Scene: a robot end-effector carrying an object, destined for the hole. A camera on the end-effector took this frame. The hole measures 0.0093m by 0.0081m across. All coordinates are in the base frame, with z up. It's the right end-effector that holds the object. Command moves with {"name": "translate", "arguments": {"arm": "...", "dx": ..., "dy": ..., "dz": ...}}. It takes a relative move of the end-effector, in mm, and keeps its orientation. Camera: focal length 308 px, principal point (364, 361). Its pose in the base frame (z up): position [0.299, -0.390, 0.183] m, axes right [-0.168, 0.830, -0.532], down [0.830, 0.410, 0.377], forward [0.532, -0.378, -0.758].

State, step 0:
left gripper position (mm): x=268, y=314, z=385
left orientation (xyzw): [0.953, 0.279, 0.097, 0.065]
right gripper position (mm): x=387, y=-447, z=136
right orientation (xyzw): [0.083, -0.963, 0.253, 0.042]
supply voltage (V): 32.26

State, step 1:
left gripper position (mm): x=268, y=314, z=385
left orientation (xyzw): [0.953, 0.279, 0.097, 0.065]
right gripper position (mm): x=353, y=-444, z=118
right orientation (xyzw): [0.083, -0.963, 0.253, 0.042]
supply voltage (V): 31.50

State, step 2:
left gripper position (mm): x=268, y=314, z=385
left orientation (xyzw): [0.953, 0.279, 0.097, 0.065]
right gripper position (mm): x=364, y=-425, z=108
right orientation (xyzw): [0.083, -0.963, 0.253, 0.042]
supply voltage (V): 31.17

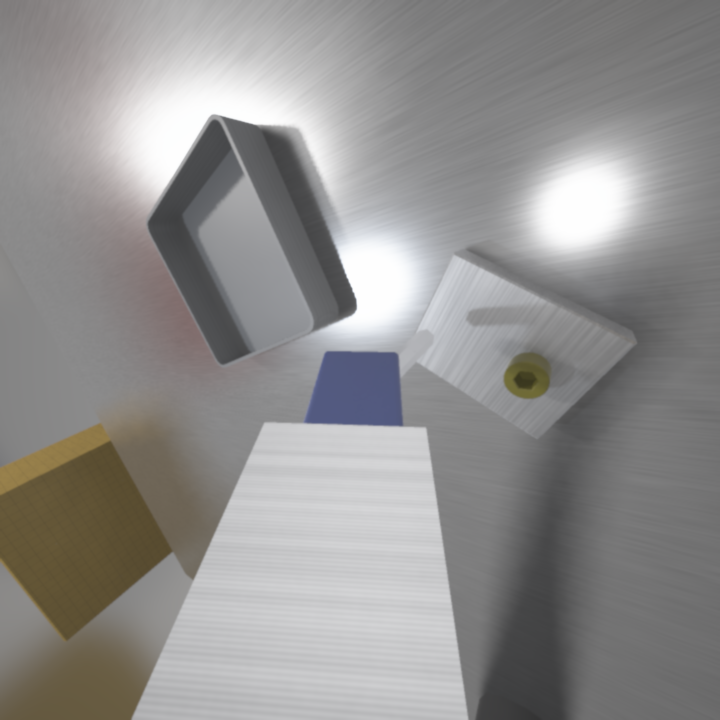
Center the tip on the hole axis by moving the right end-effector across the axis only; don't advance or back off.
{"name": "translate", "arguments": {"arm": "right", "dx": 6, "dy": 44, "dz": 0}}

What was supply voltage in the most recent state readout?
31.17 V
